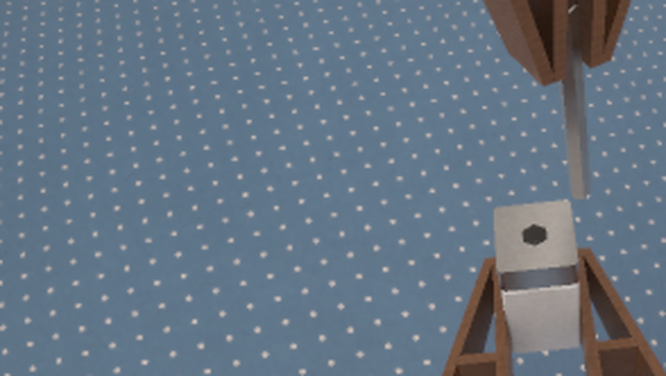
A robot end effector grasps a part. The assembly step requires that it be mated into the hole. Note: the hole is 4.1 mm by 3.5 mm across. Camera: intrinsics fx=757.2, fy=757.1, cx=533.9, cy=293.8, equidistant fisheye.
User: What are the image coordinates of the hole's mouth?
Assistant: (534, 235)
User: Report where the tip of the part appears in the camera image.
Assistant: (580, 192)
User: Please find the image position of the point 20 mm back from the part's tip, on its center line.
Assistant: (573, 104)
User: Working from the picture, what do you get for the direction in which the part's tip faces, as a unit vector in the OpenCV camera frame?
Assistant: [0.10, 0.44, 0.89]
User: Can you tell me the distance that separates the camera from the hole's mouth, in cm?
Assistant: 10.9 cm
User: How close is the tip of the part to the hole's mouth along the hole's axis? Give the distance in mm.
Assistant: 1.1 mm
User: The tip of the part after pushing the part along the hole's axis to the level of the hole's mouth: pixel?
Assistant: (580, 197)
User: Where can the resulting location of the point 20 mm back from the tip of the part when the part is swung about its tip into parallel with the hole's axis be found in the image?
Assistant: (576, 90)
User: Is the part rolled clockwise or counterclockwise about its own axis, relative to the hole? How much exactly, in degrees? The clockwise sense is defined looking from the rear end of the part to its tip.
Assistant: Can't tell exactly from this view: somewhere between 4° clockwise and 27° counterclockwise. A closer look or another angle would help.
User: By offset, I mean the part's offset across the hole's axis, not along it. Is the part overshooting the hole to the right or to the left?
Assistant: right
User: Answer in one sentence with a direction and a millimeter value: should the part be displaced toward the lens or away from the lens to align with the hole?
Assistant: It should be displaced 6.6 mm toward the lens.
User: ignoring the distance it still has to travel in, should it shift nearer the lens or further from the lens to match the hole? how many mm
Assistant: nearer the lens, 6.6 mm
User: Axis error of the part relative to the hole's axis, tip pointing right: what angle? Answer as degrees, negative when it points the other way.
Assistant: 2
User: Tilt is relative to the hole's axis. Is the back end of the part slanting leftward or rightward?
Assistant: It slants leftward.
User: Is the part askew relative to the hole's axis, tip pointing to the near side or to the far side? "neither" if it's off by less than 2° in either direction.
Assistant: far side
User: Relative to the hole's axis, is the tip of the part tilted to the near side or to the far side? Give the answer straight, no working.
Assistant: far side
